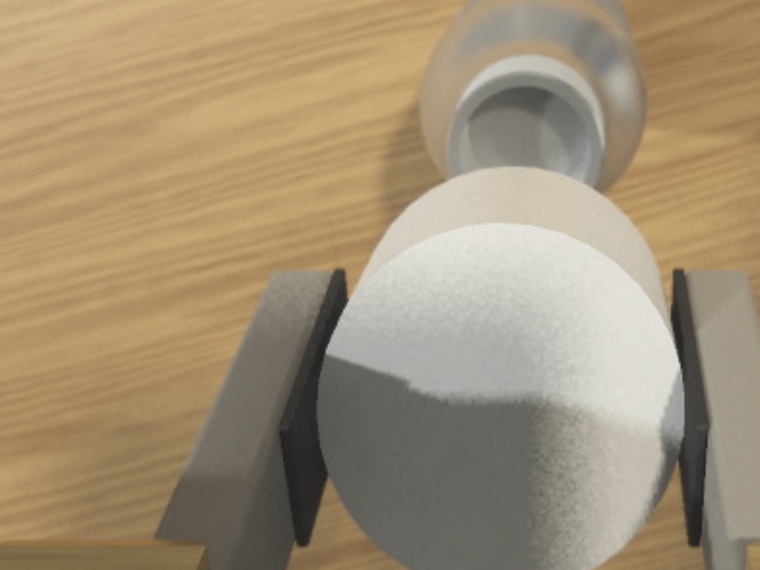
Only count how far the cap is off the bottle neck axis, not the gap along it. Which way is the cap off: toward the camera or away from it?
Toward the camera, 0.7 mm.
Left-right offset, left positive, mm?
-2.2 mm
